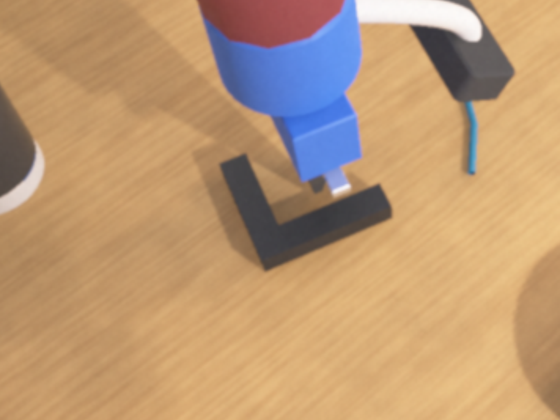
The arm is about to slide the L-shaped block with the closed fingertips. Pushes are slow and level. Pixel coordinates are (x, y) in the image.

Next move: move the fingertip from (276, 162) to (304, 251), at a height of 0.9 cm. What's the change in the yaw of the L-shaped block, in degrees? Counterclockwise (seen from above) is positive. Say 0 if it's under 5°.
0
